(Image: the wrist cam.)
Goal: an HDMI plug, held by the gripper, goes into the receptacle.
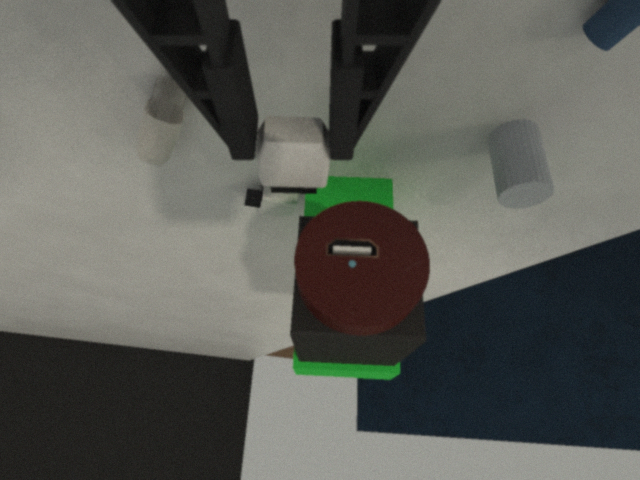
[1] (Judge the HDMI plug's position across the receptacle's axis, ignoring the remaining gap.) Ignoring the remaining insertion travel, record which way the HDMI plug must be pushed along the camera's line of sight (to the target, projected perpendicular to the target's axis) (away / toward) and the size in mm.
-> Toward, 19.2 mm
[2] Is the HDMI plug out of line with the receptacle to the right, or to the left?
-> left
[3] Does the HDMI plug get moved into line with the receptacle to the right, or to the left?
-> right
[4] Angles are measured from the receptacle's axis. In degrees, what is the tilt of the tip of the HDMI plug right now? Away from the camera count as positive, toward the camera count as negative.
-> +4°
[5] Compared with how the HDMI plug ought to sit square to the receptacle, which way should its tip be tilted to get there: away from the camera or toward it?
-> Toward it
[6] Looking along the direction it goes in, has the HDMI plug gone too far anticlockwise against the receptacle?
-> Yes
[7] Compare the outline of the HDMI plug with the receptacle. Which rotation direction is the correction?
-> Clockwise
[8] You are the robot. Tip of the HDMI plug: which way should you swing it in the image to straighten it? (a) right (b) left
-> a
